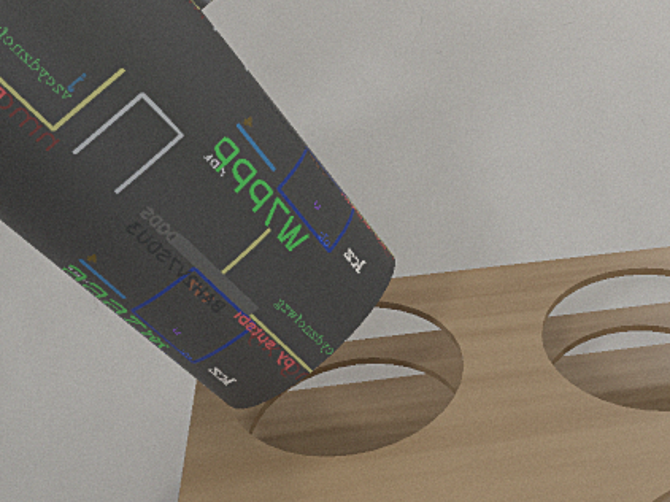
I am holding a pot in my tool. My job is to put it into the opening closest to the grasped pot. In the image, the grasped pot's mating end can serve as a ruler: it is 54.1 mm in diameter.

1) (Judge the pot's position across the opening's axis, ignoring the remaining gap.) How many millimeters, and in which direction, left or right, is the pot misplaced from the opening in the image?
6.8 mm, left
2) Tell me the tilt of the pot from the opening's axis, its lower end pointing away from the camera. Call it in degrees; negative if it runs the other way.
-17
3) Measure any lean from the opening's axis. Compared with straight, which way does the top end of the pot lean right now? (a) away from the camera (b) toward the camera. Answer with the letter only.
a
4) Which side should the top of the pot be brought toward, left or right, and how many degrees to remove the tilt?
Right, 31°
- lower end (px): (309, 325)
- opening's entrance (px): (347, 371)
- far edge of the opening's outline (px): (332, 303)
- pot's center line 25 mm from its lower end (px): (237, 251)
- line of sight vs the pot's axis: 73 degrees
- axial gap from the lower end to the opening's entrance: 15.9 mm
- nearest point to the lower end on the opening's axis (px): (338, 322)
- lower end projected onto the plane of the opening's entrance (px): (320, 373)
